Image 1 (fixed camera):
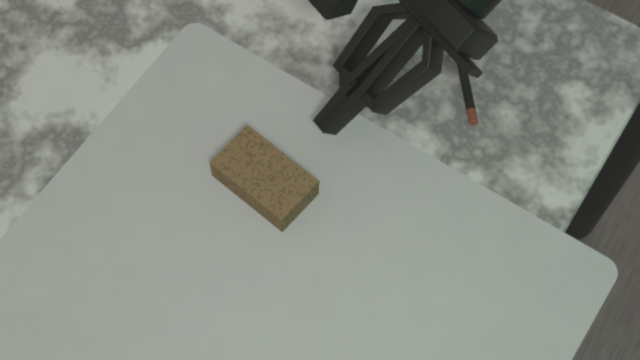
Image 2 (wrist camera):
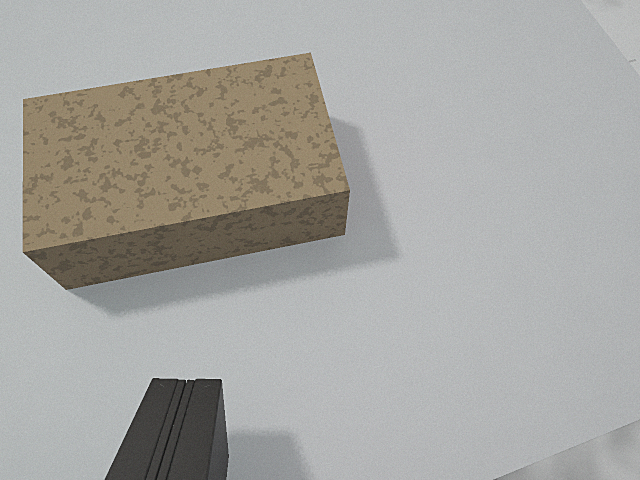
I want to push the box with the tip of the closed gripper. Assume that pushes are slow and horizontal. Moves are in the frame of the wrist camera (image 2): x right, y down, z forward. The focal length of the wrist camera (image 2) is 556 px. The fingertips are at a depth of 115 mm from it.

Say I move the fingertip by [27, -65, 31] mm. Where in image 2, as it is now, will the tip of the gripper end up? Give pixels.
[322, 136]

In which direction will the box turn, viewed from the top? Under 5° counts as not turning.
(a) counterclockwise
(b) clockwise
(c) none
a
